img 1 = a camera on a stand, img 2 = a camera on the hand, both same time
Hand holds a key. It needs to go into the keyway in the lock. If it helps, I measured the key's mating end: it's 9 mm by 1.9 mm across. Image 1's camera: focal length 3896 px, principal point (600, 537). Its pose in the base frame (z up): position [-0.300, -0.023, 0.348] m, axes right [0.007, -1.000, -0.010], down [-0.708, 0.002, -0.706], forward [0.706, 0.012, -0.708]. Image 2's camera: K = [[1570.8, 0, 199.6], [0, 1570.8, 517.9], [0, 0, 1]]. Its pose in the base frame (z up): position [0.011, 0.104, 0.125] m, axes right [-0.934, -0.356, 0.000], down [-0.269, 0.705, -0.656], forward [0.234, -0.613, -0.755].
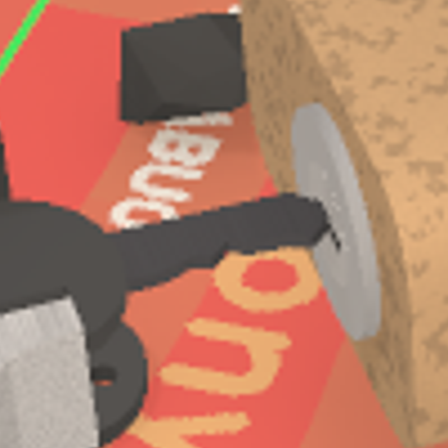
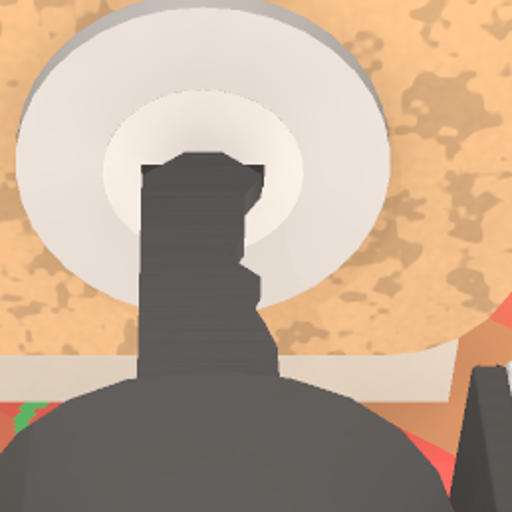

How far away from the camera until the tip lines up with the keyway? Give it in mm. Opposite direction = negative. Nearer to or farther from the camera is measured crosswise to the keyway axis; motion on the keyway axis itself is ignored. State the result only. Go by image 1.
0.9
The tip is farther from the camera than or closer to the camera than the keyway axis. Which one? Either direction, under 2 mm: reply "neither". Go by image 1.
neither
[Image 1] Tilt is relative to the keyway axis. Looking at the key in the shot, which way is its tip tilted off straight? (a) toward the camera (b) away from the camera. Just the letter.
b
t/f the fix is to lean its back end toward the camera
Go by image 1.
false
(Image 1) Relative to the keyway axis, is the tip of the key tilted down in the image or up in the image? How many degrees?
down, 1°
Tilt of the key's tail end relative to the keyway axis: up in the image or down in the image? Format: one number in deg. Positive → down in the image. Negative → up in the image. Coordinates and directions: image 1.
-1
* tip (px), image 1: (325, 215)
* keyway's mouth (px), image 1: (328, 224)
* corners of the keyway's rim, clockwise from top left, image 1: (315, 193), (339, 241), (340, 255), (316, 207)
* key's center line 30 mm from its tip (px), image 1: (75, 272)
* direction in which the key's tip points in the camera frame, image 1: [0.93, -0.24, 0.27]
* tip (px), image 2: (203, 162)
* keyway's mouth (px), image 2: (202, 175)
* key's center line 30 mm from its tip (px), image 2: (209, 448)
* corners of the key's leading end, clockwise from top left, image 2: (184, 151), (221, 151), (221, 173), (185, 173)
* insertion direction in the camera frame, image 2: [0.00, -0.75, 0.66]
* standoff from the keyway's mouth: 0.2 mm
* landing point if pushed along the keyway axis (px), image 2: (203, 161)
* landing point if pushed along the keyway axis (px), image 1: (327, 215)
